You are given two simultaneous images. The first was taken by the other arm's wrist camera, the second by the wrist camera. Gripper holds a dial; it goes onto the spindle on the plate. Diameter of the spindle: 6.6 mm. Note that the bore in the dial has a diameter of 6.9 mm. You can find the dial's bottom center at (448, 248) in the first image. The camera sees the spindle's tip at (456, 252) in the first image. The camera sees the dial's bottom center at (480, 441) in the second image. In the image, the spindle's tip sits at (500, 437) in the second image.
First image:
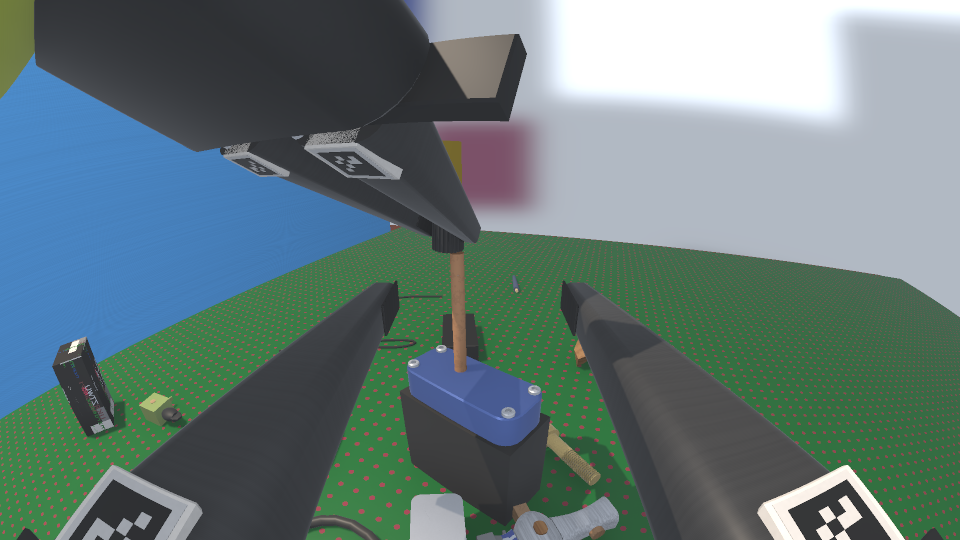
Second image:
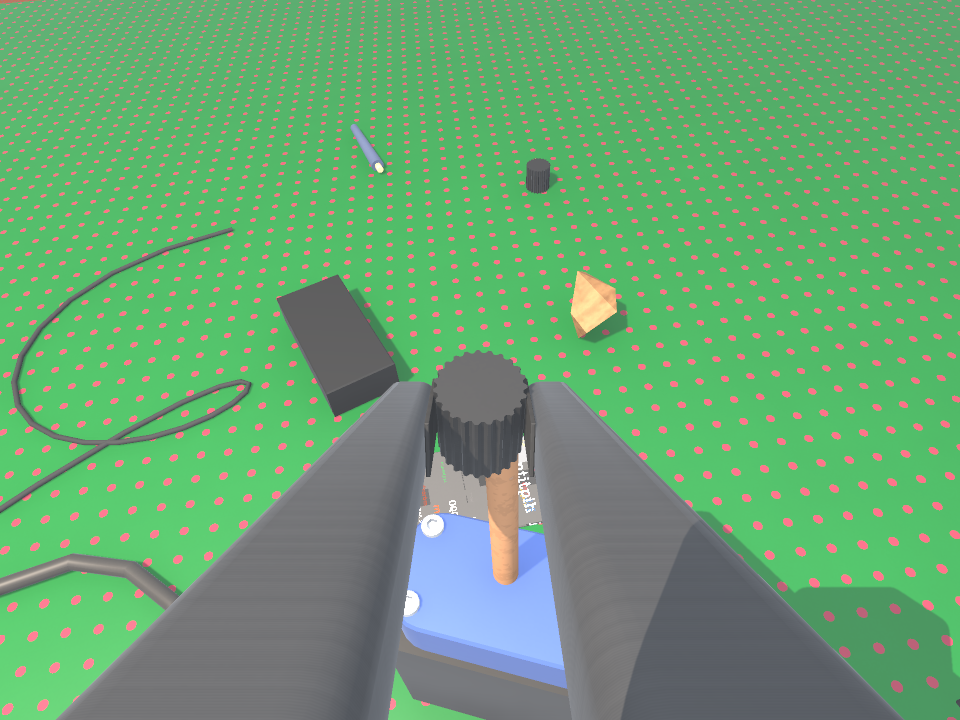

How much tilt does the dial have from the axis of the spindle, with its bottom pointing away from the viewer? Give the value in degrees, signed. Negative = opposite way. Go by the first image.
1
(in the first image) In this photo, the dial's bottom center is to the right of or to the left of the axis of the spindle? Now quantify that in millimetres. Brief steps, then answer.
Bottom at (448, 248), spindle at (456, 252)
Gap along the axis ≈ 2.0 mm
Pushed straight on, it lands at (448, 252)
Its miss has a component of 8.8 px to the left
Scale that way ≈ 2.14 px/mm
Offset = 8.8 / 2.14 = 4.1 mm
So: Left, 4.1 mm
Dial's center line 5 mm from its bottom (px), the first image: (448, 238)
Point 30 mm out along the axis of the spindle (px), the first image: (455, 188)
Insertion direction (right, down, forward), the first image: [0.01, 0.95, 0.31]
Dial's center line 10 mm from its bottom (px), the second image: (480, 408)
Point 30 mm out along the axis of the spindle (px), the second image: (496, 324)
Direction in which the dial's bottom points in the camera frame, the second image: [0.00, 0.64, 0.77]
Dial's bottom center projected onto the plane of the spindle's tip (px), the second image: (480, 447)
